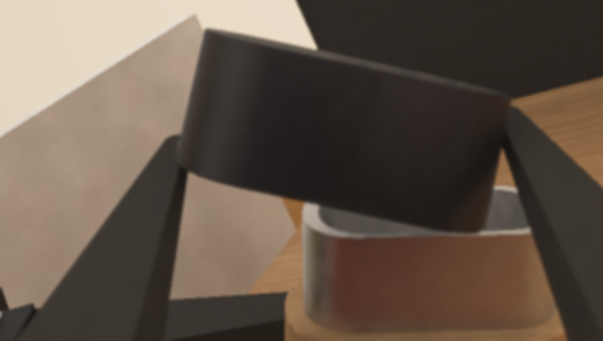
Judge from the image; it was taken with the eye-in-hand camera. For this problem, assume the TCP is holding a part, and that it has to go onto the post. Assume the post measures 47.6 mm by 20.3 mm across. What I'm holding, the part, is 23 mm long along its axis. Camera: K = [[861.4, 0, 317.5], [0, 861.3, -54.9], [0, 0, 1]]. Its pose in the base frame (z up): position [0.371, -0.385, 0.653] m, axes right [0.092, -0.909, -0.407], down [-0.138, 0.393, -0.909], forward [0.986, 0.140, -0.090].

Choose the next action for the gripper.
Tilt the part's rear end 12 deg left and 13 deg closer to the camera, pivoting on its leading end. Move the part 0.0179 m right and 0.0142 m farther from the camera. Then slide it straight on.
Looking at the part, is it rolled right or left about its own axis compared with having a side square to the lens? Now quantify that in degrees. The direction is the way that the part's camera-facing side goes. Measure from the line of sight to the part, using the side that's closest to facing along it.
right, 5 deg
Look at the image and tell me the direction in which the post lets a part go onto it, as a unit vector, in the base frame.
[0.00, 0.41, -0.91]
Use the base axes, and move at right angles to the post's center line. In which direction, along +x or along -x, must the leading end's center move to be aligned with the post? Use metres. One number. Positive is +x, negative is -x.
+0.0145
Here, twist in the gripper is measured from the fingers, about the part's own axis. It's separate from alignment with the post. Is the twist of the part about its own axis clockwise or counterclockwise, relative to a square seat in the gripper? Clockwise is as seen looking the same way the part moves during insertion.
counterclockwise
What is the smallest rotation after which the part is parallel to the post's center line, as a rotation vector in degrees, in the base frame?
[-11, -12, -5]
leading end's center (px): (329, 191)
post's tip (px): (429, 210)
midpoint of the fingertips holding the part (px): (341, 127)
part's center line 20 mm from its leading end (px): (354, 76)
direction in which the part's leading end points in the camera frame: [-0.21, 0.97, -0.08]
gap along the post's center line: 0.0094 m
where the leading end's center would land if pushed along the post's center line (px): (329, 243)
